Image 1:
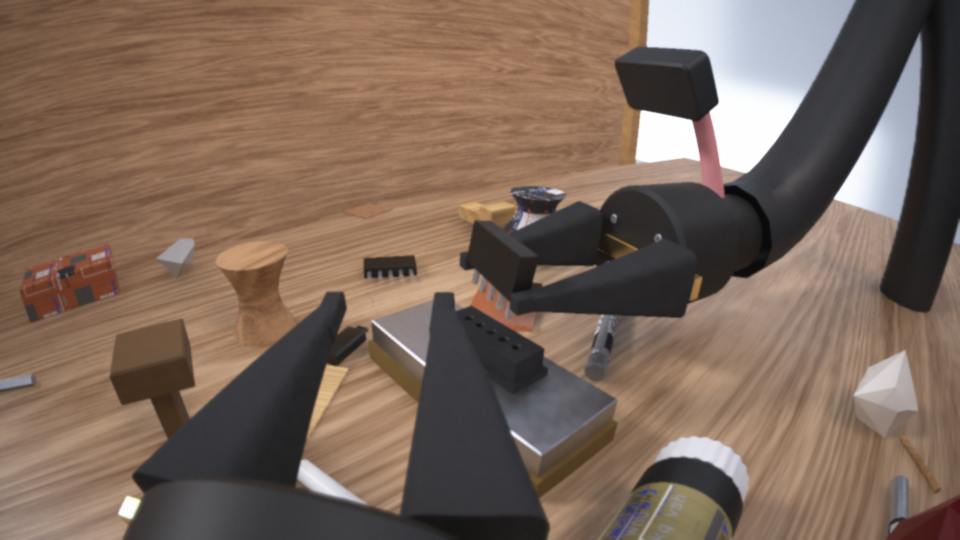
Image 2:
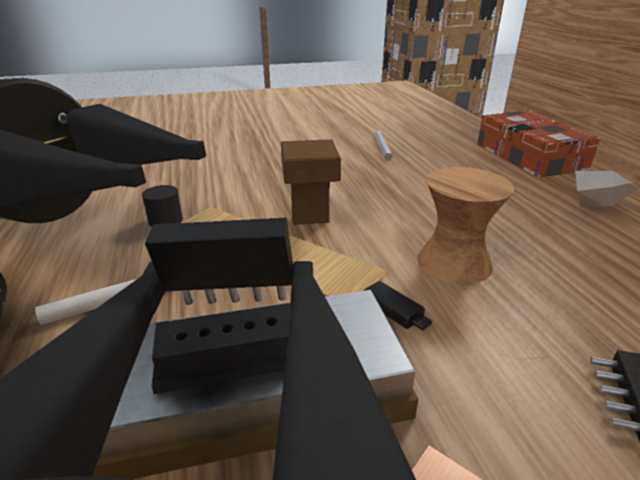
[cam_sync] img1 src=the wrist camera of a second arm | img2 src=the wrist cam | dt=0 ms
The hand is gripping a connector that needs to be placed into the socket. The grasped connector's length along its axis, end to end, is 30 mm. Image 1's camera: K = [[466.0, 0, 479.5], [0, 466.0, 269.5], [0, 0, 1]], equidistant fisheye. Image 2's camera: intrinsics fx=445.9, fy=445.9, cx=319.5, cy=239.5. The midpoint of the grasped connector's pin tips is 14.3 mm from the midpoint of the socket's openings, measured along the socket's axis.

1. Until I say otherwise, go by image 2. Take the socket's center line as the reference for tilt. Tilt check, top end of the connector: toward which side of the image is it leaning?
Left
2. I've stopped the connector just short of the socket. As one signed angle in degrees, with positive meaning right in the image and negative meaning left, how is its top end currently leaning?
-6°
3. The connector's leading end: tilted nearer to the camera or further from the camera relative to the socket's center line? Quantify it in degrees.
7° further
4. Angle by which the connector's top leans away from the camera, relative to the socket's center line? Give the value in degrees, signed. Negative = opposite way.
-7
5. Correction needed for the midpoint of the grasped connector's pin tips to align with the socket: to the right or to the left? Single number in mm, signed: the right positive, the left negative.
-4
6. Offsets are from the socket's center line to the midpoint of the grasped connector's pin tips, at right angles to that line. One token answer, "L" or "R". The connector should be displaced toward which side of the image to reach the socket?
L
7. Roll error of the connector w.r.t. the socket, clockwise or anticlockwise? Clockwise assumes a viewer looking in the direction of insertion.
clockwise
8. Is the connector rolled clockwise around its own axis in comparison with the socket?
yes
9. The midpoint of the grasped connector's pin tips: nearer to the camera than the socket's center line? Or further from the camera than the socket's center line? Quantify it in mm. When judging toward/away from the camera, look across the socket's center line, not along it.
3 mm nearer
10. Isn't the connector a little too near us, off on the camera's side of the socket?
Yes
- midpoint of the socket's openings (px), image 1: [491, 331]
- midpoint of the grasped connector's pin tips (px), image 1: [490, 299]
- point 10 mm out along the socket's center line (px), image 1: [492, 312]
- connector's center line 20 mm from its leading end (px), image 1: [499, 259]
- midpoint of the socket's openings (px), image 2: [226, 328]
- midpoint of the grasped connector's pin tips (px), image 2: [235, 299]
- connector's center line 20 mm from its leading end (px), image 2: [223, 255]
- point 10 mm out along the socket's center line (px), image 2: [223, 306]
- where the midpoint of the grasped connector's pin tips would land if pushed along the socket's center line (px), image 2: [239, 331]
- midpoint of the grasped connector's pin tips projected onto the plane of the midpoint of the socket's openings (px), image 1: [489, 326]
